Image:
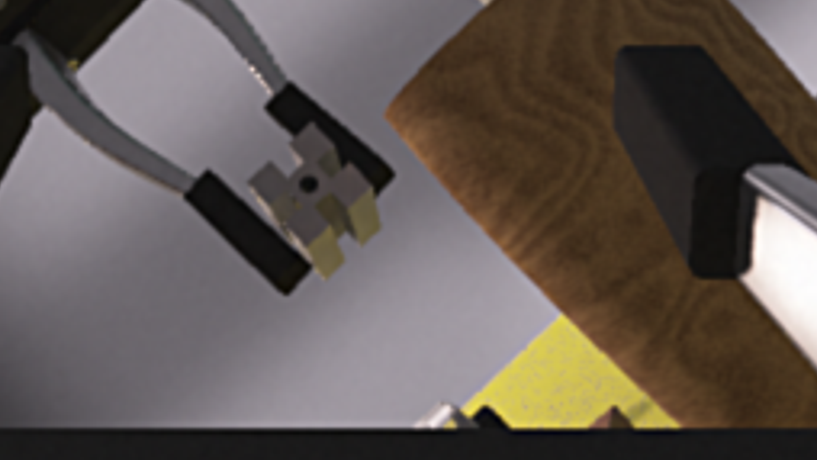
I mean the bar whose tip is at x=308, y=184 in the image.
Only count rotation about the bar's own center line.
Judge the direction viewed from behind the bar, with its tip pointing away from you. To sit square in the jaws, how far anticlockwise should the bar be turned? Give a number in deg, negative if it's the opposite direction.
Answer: -4.8
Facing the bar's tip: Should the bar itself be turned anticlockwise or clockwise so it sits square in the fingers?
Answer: Anticlockwise
